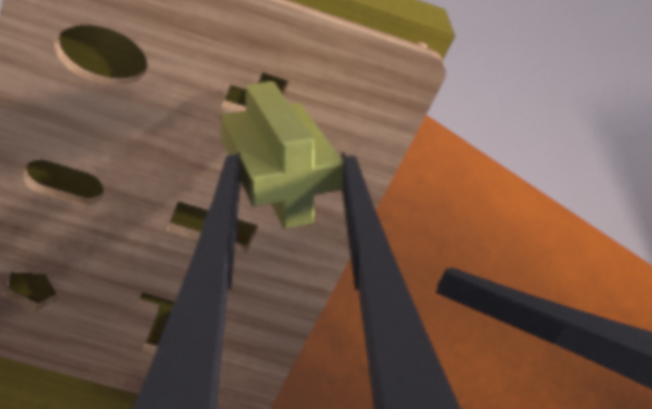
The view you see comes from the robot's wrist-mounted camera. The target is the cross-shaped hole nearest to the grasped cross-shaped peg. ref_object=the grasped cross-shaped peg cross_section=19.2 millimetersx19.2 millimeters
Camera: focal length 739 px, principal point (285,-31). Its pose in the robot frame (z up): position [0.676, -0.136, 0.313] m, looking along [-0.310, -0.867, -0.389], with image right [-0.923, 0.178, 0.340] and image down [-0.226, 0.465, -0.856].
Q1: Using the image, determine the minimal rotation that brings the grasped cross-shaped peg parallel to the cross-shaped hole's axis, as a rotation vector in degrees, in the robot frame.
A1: [-14, 3, -15]
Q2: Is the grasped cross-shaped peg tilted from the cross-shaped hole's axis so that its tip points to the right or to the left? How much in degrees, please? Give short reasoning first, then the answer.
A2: Tip at (260,120)
20 mm back along its center line: (284,161)
If it were straight, that would be at (253,175)
The difference has a component of 29.0 px to the right
At about 4.73 px/mm, that's 29.0 / 4.73 = 6.1 mm
Its tail end leans asin(6.1 / 20) = 18° that way, so its tip points to the left
So: Left, 18 degrees
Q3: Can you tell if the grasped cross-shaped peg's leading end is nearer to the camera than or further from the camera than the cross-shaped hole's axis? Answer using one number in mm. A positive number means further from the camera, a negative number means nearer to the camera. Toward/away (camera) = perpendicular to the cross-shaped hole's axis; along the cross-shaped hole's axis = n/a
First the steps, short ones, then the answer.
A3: Tip at (260,120), cross-shaped hole at (262,107)
Gap along the axis ≈ 13.1 mm
Pushed straight in, it lands at (263,89)
Its miss has a component of 17.8 px nearer to the camera
Scale that way ≈ 3.32 px/mm
Offset = 17.8 / 3.32 = 5.4 mm
So: -5.4
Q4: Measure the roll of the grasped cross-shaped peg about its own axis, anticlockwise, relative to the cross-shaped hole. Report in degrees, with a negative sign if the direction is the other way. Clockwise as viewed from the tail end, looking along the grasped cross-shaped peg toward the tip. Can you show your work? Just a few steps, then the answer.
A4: Across its tip, its midline runs from (222,126) to (296,114)
Matched to the cross-shaped hole, that would run from (223,113) to (294,126)
So it's rolled about 20° anticlockwise
So: 20
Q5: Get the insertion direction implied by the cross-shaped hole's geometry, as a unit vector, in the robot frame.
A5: [-0.22, -0.97, 0.00]
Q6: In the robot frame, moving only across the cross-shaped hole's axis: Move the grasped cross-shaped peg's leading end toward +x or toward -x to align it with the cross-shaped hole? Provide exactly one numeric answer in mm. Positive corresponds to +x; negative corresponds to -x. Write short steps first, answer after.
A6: Move to the right ≈ 0.4 mm, along [-0.95, 0.22, 0.24]
Move further from the camera ≈ 5.4 mm, along [-0.24, 0.05, -0.97]
x: 0.4 × -0.95 + 5.4 × -0.24 = -1.7 mm
So: -1.7
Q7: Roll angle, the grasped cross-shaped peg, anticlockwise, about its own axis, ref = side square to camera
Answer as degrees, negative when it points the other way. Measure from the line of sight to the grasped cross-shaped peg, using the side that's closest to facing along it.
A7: -26
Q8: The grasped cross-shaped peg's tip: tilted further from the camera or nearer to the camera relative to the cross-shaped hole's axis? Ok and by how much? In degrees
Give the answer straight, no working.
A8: Further, 11 degrees
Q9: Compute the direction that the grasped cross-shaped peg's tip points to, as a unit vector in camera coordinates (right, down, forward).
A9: [-0.29, -0.24, 0.92]
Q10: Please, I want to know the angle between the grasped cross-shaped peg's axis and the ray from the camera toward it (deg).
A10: 30 degrees
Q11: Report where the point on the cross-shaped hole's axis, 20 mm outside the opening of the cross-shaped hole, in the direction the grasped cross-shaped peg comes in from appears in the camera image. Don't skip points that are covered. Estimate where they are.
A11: (257,157)
